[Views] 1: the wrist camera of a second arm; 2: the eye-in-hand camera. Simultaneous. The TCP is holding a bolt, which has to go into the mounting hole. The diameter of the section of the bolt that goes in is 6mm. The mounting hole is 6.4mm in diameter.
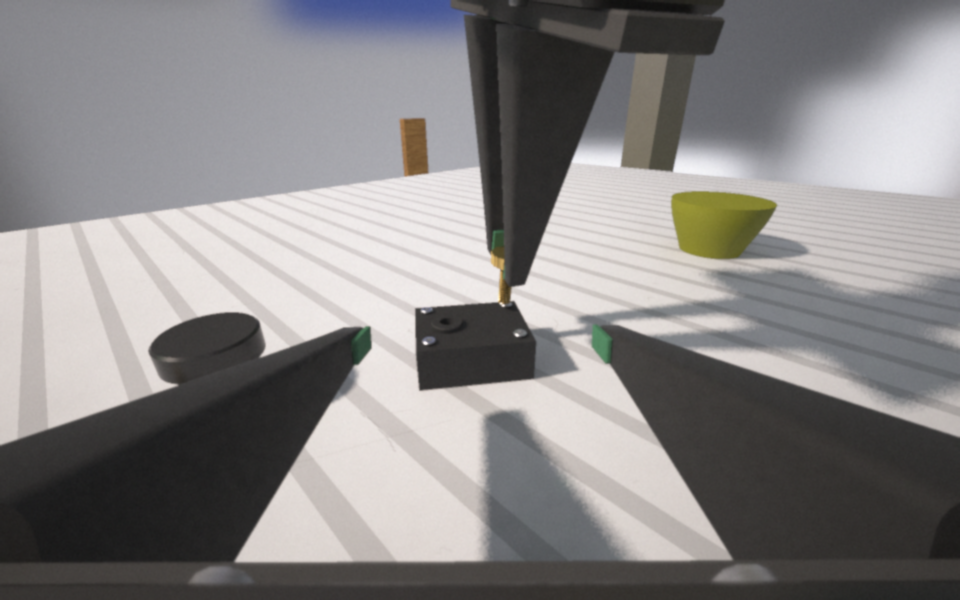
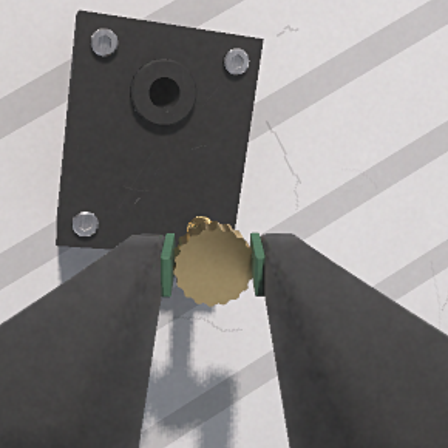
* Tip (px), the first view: (504, 301)
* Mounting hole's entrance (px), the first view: (447, 321)
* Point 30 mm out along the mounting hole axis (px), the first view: (443, 254)
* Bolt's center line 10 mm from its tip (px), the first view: (505, 282)
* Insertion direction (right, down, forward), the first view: [0.01, 0.90, 0.43]
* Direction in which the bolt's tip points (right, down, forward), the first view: [-0.03, 0.85, 0.53]
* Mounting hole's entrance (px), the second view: (164, 93)
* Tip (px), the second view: (200, 229)
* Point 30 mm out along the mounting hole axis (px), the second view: (194, 105)
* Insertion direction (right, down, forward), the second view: [-0.23, -0.21, 0.95]
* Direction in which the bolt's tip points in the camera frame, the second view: [-0.11, -0.22, 0.97]
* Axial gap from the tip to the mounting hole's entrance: 2.0 mm
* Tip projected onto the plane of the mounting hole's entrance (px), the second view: (198, 226)
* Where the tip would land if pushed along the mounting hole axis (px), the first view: (504, 305)
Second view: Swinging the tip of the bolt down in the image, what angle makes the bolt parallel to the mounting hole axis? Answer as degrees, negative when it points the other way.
0.0
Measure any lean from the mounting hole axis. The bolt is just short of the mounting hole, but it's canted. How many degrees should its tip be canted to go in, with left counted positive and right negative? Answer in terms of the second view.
+6.6°
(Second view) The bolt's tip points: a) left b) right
b
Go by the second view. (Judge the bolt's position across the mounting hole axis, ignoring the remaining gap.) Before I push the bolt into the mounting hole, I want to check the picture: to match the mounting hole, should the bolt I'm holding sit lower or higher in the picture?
higher
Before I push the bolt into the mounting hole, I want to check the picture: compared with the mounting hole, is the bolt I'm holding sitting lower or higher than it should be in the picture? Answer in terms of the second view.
lower
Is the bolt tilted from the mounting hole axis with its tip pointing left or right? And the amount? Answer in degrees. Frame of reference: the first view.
Left, 1.9 degrees
